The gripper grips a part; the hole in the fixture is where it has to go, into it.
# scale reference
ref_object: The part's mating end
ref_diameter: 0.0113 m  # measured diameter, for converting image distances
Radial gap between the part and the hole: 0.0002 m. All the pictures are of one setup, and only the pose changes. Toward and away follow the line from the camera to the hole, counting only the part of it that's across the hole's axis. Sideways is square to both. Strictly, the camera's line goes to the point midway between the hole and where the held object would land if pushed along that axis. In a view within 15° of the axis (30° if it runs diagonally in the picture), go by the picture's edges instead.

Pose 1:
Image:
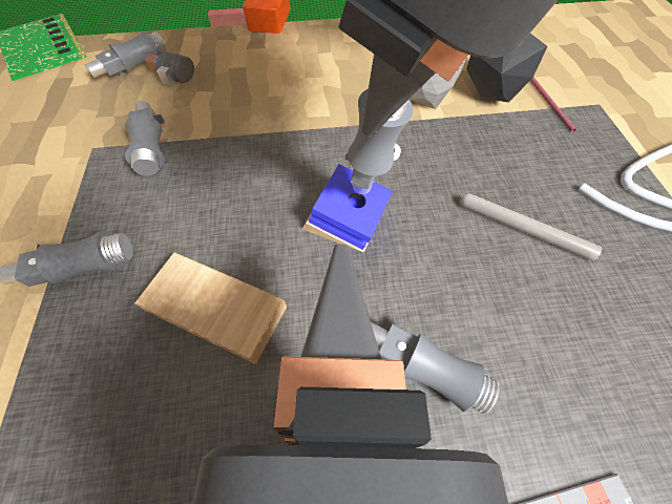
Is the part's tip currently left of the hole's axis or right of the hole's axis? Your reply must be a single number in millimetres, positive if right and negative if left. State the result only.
-1.1
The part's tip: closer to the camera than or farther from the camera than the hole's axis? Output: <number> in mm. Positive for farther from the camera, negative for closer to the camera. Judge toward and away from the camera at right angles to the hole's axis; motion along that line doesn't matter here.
1.1
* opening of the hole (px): [357, 200]

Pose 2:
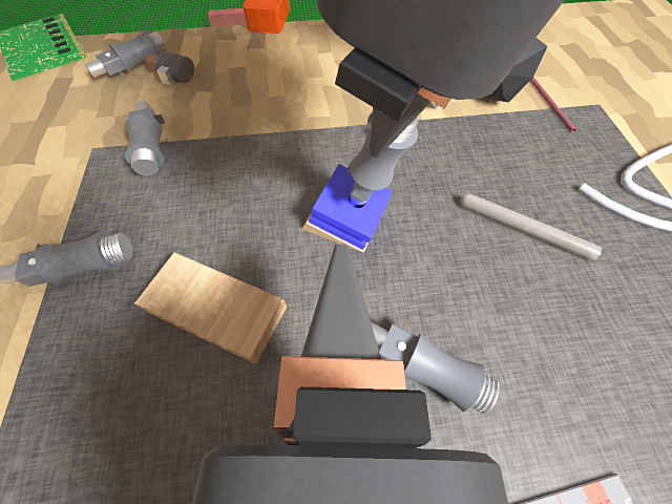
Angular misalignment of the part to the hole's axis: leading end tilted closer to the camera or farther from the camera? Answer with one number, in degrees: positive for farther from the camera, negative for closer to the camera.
0
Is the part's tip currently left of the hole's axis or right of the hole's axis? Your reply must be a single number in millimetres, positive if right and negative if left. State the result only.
0.0
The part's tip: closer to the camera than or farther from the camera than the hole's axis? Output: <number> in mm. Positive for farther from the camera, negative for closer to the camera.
0.0
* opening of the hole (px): [357, 200]

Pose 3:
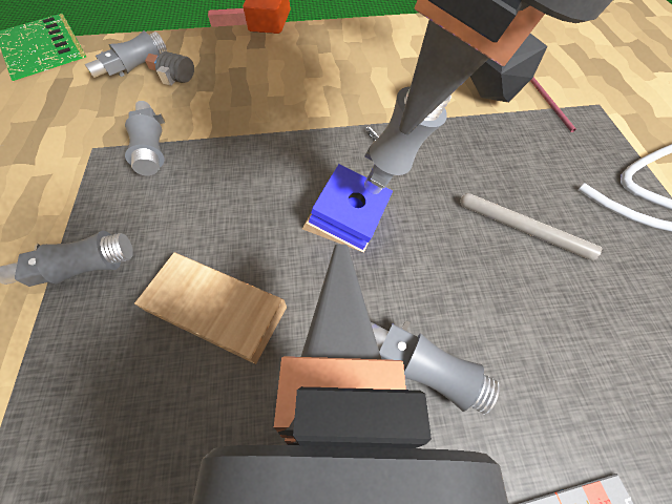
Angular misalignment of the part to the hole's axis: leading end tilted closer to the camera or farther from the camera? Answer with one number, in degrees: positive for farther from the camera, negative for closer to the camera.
-5
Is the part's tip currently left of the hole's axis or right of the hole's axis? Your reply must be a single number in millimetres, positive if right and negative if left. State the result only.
4.7
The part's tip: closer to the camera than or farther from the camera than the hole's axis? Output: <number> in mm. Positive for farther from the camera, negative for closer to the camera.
3.9
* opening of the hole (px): [357, 200]
